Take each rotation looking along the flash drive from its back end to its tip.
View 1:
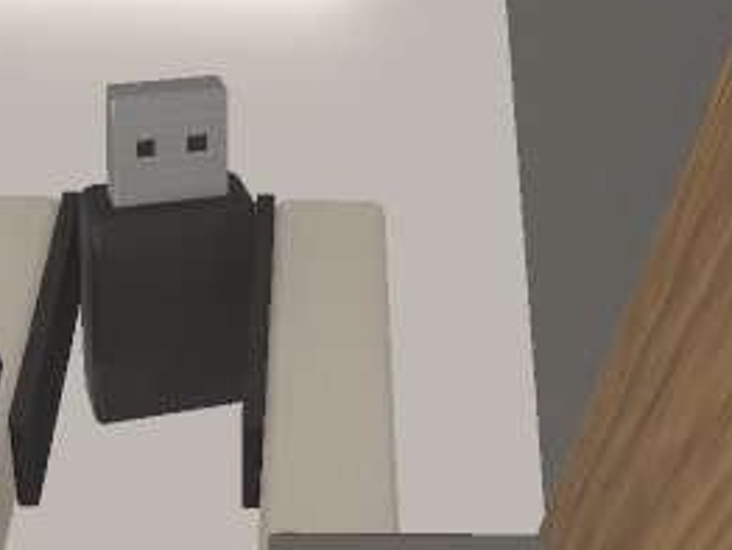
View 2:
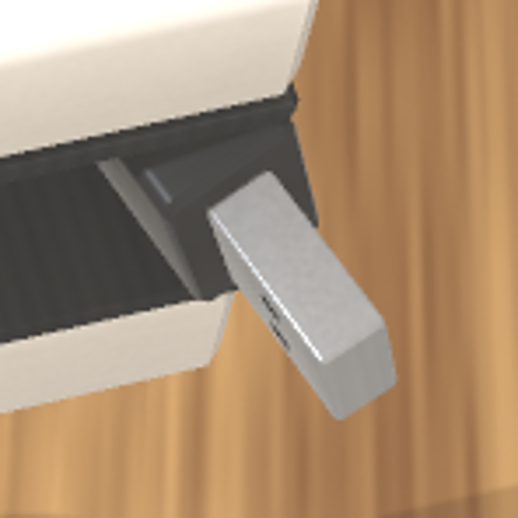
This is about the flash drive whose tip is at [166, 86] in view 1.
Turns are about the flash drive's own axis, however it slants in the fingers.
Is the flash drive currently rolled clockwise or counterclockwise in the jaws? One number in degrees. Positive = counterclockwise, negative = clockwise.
-18
